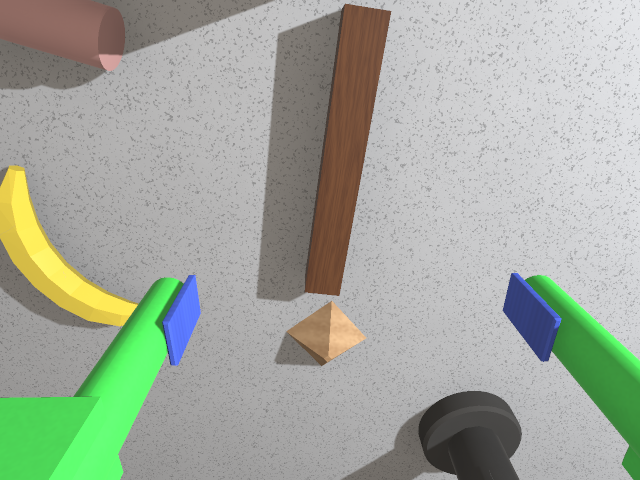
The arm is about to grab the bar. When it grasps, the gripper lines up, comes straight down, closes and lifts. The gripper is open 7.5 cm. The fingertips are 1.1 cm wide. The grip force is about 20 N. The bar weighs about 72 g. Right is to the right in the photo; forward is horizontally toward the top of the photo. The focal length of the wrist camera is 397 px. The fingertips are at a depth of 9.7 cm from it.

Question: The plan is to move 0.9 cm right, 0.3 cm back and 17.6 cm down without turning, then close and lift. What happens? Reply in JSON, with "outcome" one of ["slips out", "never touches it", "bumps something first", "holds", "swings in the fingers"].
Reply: {"outcome": "holds"}

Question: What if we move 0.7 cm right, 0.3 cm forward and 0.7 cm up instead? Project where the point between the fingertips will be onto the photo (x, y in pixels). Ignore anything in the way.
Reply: [386, 298]

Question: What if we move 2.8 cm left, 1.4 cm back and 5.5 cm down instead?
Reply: [265, 247]

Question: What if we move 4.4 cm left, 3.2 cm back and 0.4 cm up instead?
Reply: [184, 407]

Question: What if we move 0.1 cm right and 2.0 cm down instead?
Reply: [349, 256]

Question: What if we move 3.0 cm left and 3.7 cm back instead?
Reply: [240, 406]

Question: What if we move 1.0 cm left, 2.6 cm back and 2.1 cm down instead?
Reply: [313, 326]
